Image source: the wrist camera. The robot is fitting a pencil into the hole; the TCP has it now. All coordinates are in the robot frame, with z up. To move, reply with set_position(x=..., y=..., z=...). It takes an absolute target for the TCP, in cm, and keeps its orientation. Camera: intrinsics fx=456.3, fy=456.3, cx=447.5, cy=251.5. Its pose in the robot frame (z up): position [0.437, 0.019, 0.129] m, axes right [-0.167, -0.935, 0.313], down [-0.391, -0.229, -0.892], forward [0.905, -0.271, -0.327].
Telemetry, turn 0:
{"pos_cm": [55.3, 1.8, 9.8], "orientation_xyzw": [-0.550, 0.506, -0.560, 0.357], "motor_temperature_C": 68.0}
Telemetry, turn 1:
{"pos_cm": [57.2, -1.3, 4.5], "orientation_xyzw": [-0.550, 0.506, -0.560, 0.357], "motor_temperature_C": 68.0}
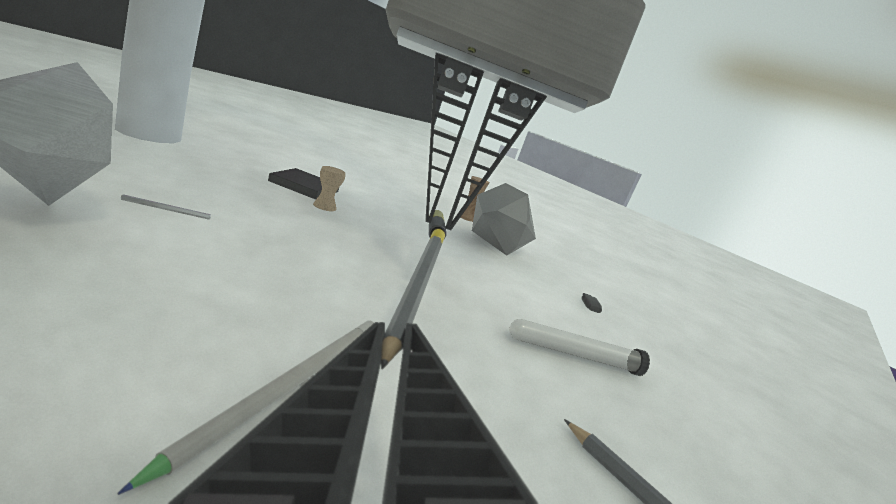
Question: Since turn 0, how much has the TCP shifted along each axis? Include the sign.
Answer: [1.9, -3.1, -5.3]

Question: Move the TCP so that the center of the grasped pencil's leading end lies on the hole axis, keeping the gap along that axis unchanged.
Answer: set_position(x=57.2, y=-1.3, z=4.3)

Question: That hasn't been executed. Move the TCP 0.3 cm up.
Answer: set_position(x=57.2, y=-1.3, z=4.8)
